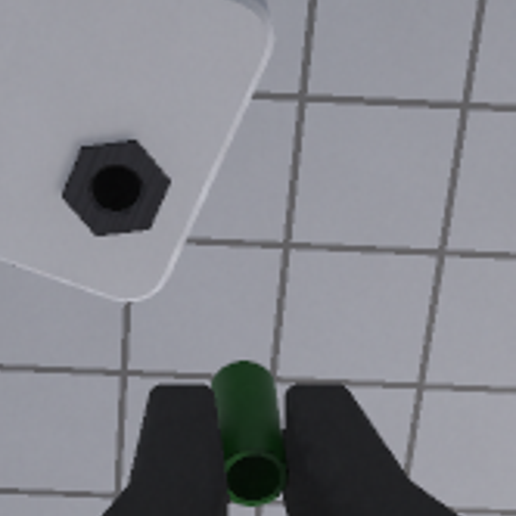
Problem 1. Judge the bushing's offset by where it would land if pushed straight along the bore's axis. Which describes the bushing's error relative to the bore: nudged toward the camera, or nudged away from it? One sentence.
It's nudged toward the camera.
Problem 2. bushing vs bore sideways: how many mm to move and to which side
16.0 mm, left
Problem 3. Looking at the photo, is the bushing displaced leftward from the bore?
No
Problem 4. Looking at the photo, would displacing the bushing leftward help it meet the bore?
Yes
